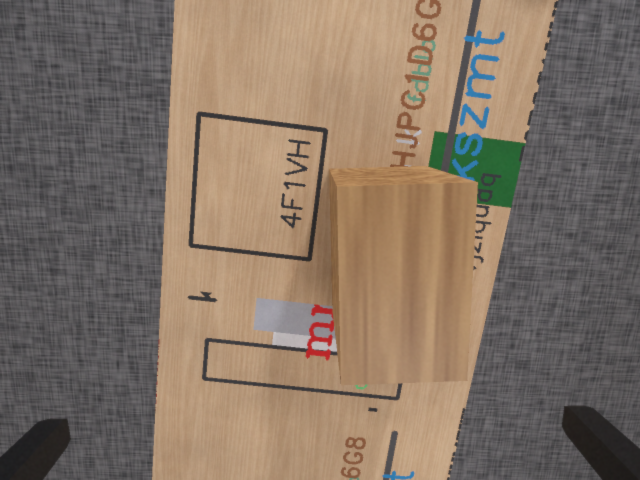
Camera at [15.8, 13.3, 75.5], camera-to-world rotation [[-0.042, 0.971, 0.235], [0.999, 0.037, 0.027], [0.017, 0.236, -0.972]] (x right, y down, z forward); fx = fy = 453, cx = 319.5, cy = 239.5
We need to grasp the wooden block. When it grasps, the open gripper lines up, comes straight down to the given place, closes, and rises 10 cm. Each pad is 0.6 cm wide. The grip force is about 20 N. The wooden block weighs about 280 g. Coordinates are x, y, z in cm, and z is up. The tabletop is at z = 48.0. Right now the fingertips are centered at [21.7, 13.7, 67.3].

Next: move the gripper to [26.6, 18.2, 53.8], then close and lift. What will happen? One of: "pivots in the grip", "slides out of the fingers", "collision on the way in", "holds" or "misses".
holds
